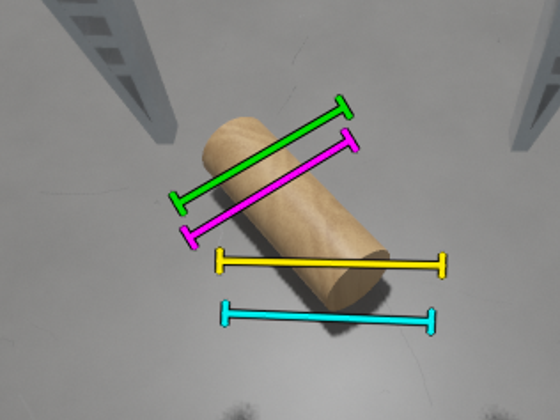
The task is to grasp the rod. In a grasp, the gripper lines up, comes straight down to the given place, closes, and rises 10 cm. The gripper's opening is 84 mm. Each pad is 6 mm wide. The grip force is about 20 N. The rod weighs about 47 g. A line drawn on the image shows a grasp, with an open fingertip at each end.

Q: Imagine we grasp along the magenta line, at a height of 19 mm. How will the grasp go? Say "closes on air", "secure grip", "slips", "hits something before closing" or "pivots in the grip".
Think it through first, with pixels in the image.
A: Open fingertips: (189, 237) and (350, 140)
Way in: clear.
The fingers overlap it by 14 mm from their tips.
Width at the pads: 32 mm
Once gripped, the pads press on it about 5° from head-on.
Weight: about 47 g
Center of mass: (292, 209), 13 mm horizontally from the middle of where it's gripped
The pads can hold that.
Answer: secure grip
